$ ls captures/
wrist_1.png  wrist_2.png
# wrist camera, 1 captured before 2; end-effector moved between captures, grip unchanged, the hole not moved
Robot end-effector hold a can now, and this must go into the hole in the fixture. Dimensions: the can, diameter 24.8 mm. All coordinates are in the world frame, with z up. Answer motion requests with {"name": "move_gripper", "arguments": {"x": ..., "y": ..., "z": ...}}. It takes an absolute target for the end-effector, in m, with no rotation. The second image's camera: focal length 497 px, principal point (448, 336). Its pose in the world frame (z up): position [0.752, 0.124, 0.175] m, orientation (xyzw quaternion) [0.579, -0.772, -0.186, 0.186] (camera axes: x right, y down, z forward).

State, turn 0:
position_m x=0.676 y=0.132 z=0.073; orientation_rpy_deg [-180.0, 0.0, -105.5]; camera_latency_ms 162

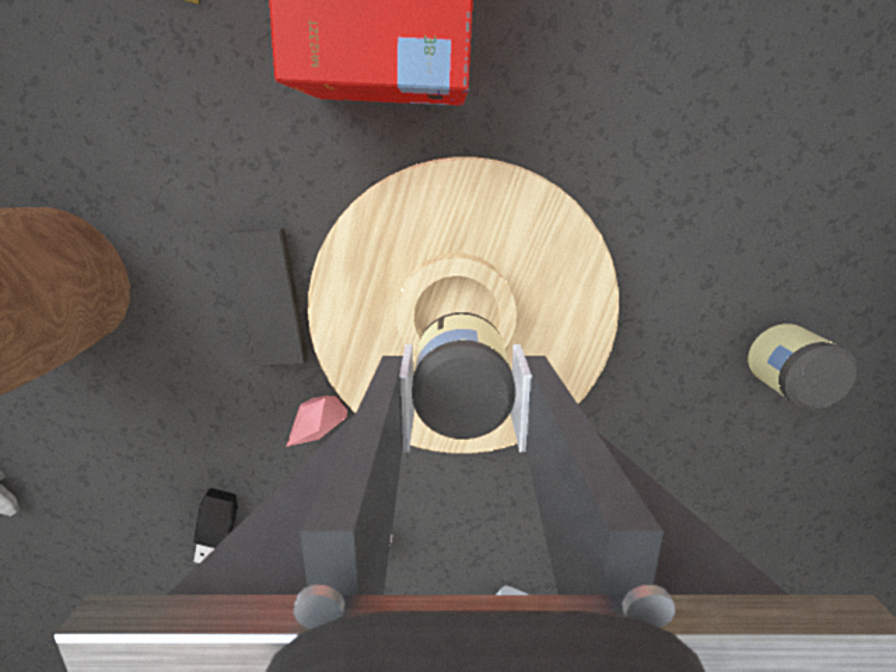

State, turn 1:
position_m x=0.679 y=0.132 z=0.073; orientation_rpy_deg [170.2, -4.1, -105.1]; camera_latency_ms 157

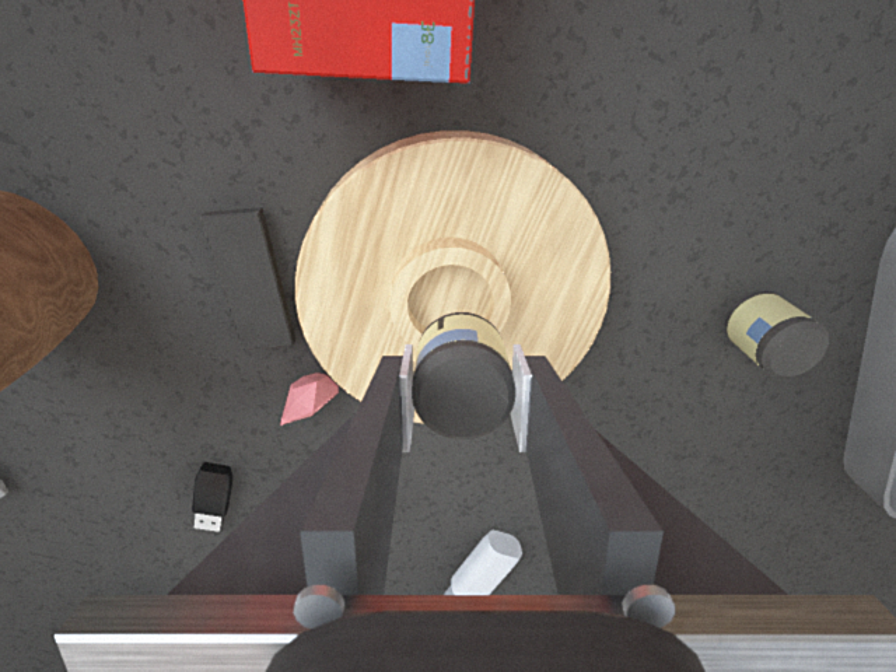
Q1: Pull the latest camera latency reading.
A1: 157 ms
